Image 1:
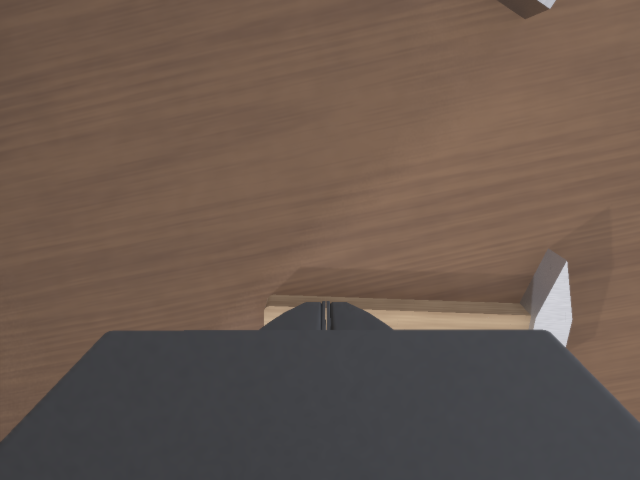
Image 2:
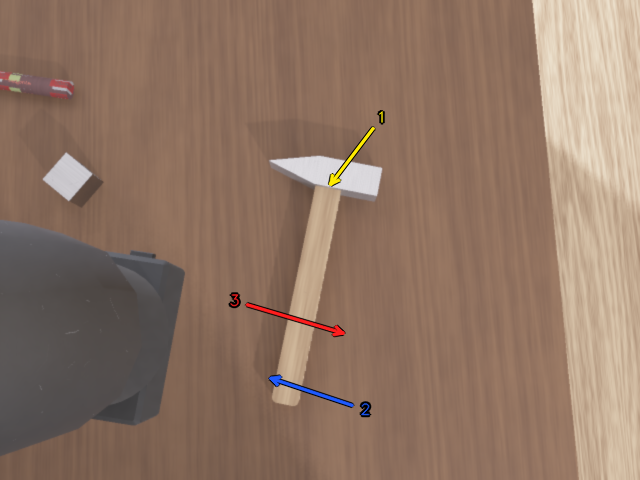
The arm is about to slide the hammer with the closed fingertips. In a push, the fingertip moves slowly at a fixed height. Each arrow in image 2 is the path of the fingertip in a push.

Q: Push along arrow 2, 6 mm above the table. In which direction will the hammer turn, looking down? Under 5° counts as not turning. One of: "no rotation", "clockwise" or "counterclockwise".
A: clockwise
